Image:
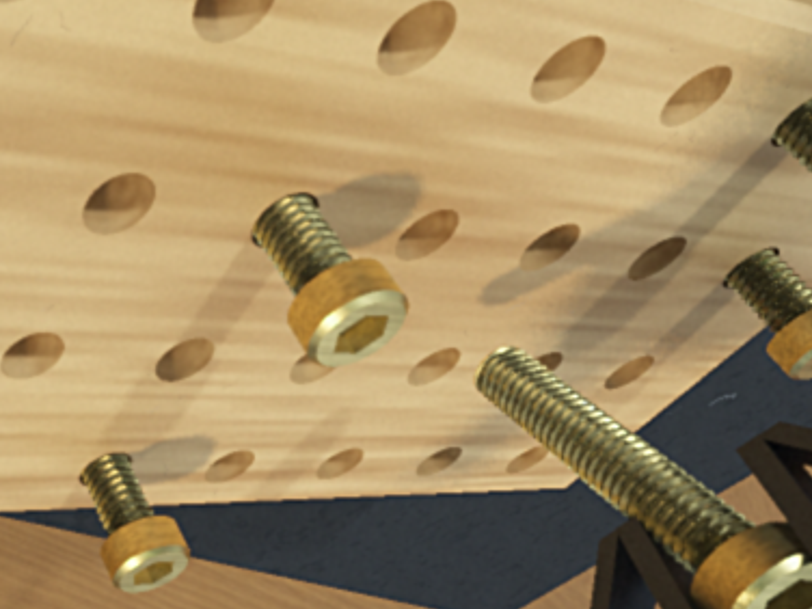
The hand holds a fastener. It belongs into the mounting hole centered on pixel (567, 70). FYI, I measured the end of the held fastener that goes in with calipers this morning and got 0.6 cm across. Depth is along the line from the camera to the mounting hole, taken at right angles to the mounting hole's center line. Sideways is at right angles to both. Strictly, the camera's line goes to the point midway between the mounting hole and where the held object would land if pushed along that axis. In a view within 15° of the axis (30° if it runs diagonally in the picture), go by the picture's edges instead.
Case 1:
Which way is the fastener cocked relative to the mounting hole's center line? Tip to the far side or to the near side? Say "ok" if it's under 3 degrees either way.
Far side
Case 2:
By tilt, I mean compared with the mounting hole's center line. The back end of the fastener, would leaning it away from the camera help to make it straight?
Yes
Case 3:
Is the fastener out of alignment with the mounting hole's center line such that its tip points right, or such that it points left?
Left
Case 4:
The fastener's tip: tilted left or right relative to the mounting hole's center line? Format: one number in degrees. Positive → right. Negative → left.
-11.6
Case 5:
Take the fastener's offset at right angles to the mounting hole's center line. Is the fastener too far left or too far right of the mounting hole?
left
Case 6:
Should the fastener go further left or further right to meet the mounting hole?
right
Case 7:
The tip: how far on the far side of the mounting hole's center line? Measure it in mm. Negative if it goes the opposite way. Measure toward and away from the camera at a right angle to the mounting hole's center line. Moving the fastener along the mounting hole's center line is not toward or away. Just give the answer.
20
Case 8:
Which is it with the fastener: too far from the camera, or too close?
Too far from the camera, 20 mm.
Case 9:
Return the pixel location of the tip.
[498, 369]
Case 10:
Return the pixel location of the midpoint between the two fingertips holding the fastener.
[704, 496]
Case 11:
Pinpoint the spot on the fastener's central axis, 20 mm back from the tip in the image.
[629, 473]
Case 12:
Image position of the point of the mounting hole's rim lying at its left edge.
[532, 98]
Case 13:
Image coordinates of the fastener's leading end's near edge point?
[483, 356]
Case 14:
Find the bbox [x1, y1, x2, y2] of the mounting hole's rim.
[530, 35, 605, 103]
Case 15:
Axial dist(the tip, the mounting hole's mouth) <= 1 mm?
No
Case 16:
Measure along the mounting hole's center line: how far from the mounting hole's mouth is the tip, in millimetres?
11 mm
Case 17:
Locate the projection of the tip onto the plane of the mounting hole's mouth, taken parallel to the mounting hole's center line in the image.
[444, 296]
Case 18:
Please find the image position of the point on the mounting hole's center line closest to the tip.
[643, 148]
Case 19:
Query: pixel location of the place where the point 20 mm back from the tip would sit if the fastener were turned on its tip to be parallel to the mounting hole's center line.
[613, 523]
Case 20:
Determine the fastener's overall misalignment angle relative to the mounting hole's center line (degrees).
21.4
